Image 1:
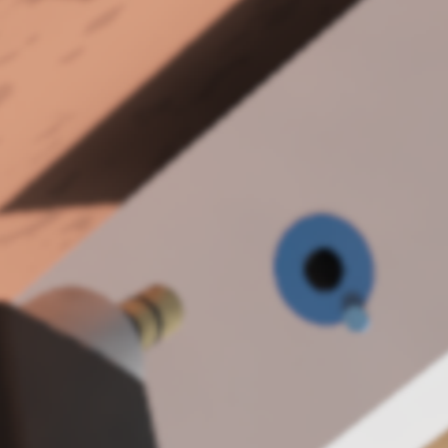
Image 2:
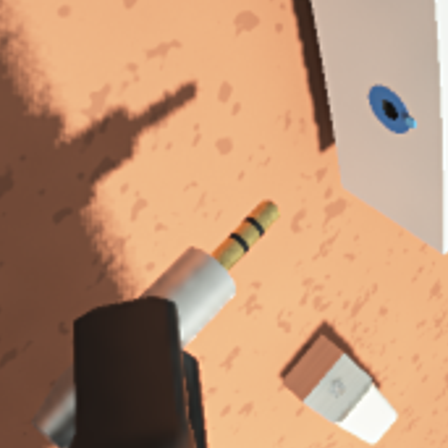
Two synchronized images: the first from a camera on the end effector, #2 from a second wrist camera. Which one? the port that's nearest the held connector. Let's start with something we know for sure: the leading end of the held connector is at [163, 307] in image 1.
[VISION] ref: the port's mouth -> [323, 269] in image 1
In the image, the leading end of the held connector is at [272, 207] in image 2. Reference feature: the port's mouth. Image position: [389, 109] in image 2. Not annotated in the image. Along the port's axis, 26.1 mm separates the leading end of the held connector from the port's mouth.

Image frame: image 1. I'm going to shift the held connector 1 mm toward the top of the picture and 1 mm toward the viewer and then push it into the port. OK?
No. Tilt the held connector's back end 9° toward the top of the picture and 3° away from the viewer, pivoting on its leading end. Then make that move, and guide it straight in.
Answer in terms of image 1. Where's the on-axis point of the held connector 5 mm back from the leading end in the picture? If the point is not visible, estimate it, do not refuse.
[134, 325]
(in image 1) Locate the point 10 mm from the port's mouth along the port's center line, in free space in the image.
[269, 278]
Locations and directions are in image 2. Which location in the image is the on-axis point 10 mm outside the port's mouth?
[346, 142]
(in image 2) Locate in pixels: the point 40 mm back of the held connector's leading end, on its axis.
[79, 404]
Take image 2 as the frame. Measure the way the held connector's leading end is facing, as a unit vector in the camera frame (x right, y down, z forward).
[0.70, -0.68, 0.22]
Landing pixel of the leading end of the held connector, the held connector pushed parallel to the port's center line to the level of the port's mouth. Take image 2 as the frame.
[391, 115]
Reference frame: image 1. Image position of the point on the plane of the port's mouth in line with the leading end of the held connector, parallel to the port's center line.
[317, 280]
